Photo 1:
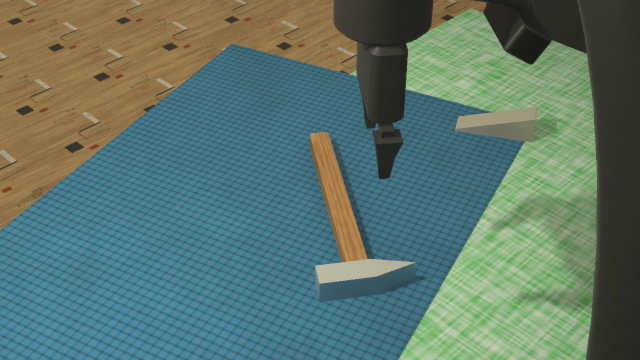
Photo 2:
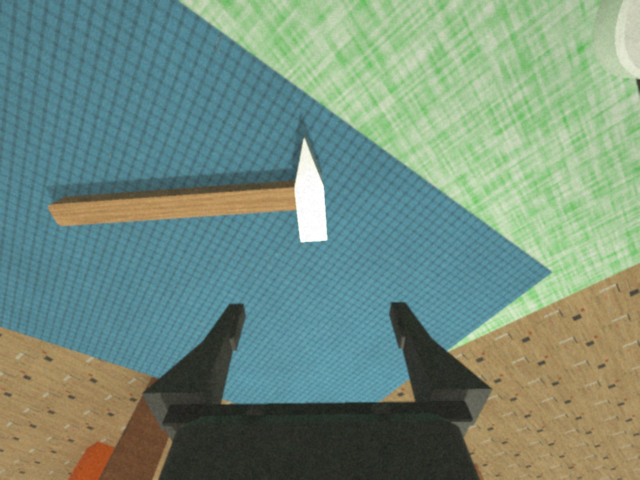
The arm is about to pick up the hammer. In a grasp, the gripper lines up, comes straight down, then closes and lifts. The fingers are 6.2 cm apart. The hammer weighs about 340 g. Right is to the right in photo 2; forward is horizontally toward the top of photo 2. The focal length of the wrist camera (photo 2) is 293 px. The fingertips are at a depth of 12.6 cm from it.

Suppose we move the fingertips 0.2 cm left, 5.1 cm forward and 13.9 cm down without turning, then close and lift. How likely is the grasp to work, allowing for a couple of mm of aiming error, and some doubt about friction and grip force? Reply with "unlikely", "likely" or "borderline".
unlikely

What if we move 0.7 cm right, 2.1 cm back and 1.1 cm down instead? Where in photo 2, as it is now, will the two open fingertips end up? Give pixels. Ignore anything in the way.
[269, 324] and [394, 322]

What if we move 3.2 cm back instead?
[254, 357] and [381, 355]

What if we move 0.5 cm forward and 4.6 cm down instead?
[261, 242] and [372, 241]

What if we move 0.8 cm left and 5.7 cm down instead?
[250, 240] and [355, 239]

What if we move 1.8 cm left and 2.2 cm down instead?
[216, 277] and [342, 276]

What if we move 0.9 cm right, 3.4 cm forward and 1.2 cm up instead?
[251, 259] and [437, 258]

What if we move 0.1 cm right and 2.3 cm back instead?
[253, 345] and [384, 344]
